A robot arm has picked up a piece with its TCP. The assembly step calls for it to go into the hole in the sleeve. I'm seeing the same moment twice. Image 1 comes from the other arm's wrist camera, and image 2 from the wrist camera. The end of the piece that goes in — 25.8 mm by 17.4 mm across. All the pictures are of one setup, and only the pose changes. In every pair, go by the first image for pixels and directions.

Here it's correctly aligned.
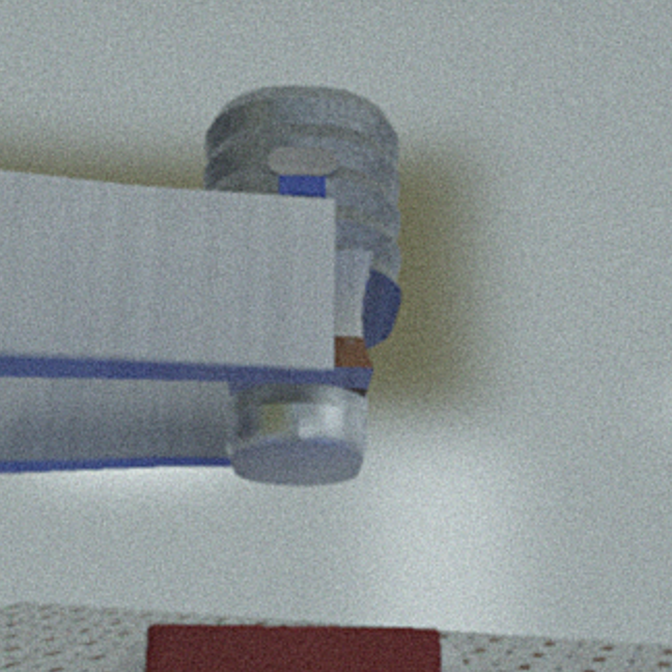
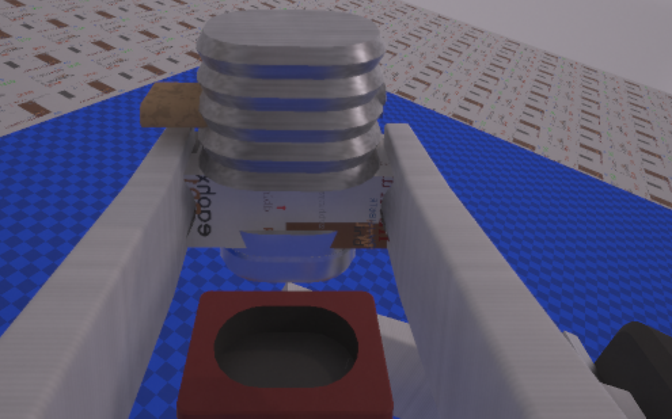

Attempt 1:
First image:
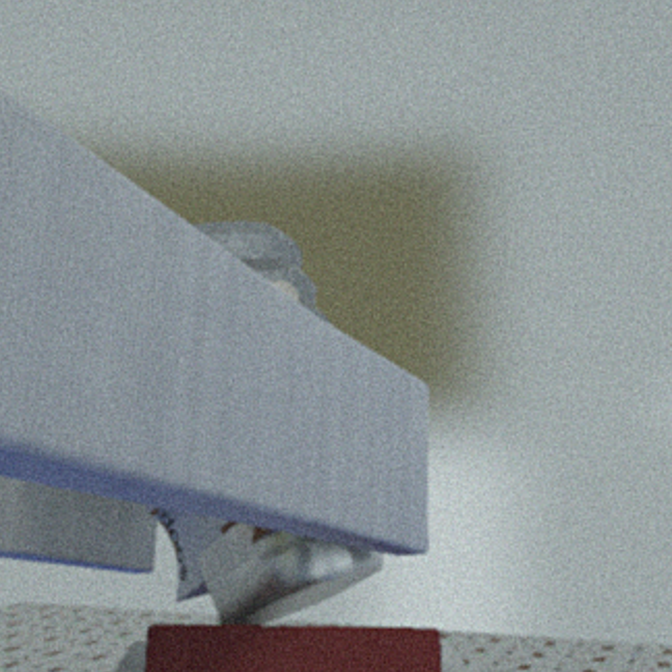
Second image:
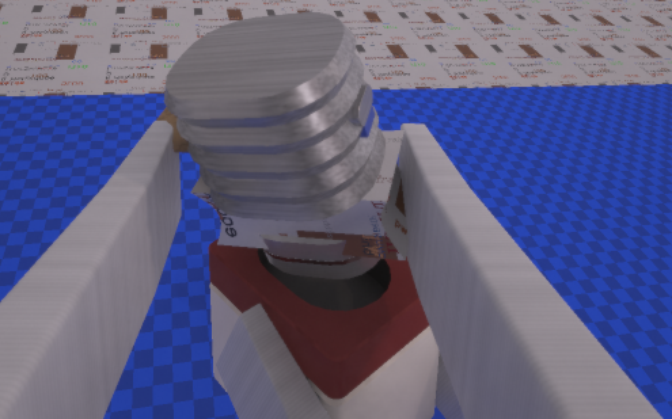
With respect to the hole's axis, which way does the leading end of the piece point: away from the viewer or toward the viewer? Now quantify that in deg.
Toward, 2°

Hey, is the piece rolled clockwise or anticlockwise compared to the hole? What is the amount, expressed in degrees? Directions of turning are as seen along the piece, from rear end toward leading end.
Anticlockwise, 28°

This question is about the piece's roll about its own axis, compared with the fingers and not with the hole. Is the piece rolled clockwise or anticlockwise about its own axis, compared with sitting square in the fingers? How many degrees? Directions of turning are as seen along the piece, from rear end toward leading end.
Clockwise, 19°

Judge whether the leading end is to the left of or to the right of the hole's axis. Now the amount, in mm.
Right, 1.1 mm

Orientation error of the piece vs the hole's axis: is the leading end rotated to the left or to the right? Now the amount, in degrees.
Right, 21°

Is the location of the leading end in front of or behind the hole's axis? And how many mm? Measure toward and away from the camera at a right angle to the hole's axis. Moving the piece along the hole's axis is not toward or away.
0.0 mm
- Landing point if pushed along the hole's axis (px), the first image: (302, 633)

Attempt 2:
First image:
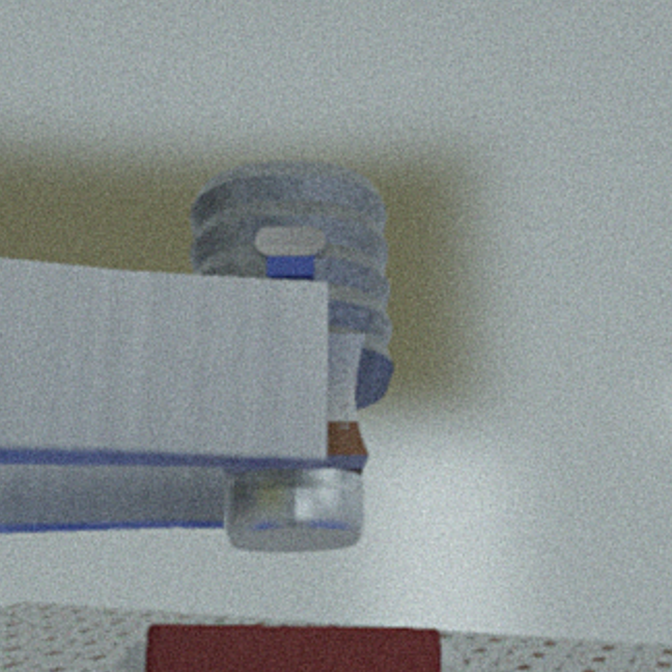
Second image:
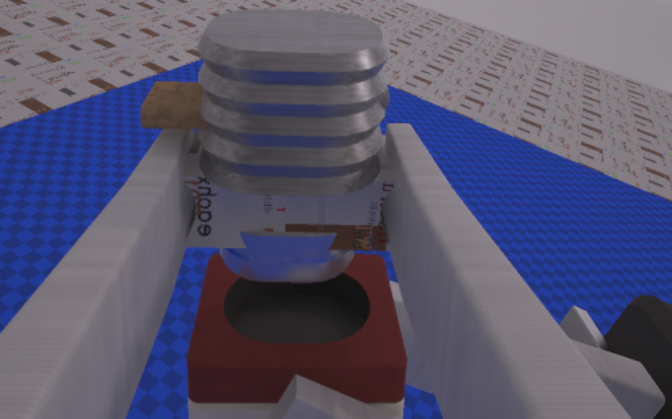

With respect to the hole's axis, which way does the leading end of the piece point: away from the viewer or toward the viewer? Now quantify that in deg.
Away, 1°

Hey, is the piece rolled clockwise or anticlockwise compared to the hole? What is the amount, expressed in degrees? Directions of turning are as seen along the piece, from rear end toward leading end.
0°

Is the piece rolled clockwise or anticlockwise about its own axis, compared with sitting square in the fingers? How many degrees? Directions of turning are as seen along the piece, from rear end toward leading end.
0°

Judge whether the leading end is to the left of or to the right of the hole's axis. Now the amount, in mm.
Left, 0.1 mm

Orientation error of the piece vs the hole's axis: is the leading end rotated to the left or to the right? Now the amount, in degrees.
Right, 2°

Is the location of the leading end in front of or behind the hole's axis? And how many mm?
Behind, 2.2 mm
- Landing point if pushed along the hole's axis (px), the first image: (293, 633)

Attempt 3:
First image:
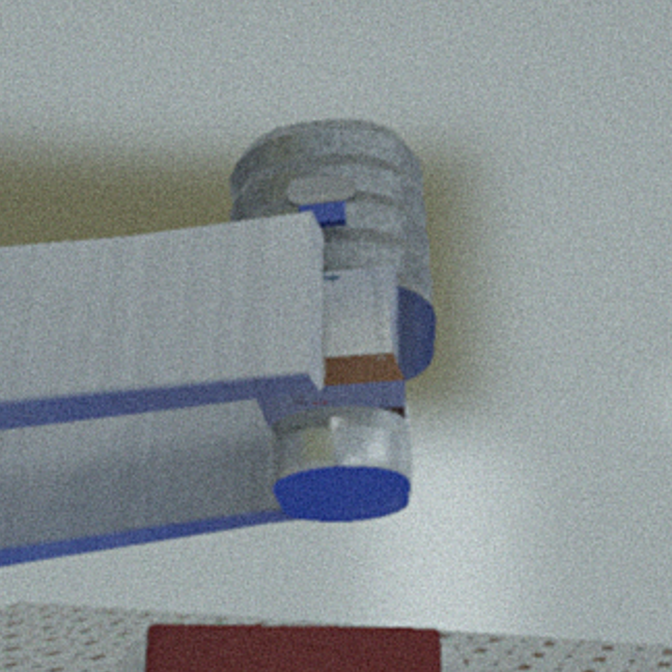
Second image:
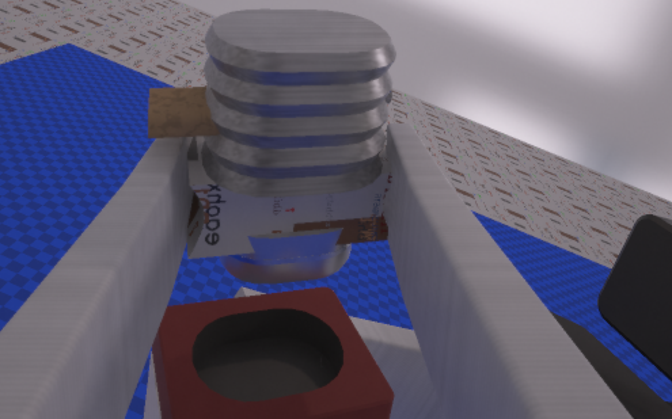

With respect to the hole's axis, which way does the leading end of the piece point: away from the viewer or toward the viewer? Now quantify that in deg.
Toward, 6°

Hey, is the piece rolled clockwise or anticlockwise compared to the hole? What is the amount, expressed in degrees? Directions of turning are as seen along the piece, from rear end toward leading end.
Clockwise, 7°

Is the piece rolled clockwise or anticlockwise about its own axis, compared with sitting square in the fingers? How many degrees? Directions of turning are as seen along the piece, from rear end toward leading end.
Anticlockwise, 12°

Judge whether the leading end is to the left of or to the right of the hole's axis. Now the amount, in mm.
Right, 5.9 mm

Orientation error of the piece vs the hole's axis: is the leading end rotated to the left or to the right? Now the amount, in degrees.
Right, 3°

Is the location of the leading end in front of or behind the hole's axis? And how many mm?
In front, 2.2 mm
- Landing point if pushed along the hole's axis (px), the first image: (342, 632)
